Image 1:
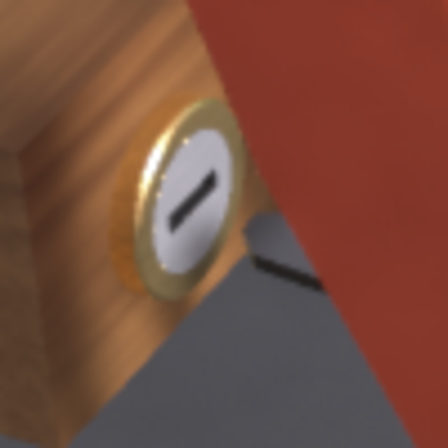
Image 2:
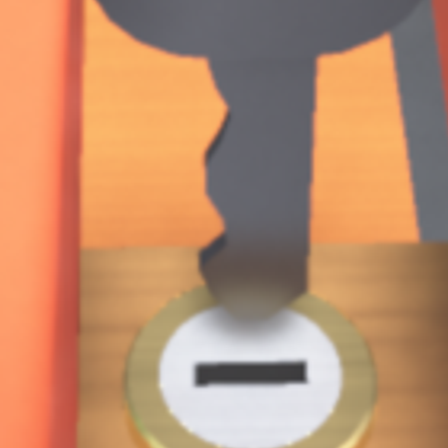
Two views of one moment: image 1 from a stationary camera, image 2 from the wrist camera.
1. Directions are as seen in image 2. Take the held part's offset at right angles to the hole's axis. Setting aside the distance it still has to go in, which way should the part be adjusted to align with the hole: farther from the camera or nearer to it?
Nearer
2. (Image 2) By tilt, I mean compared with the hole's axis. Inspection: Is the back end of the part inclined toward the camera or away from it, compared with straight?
The back end is inclined 4° away from the camera.
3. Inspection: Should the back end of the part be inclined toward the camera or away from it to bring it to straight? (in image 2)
The back end should be inclined 4° toward the camera.
